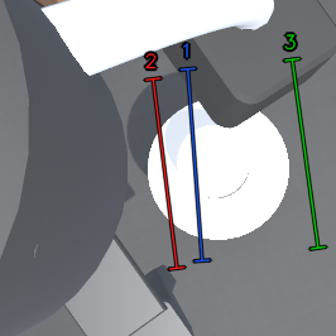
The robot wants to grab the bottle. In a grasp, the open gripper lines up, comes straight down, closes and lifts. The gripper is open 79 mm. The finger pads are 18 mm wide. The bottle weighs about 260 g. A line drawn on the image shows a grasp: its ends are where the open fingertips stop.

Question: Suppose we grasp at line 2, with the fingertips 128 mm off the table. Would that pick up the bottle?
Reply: No.
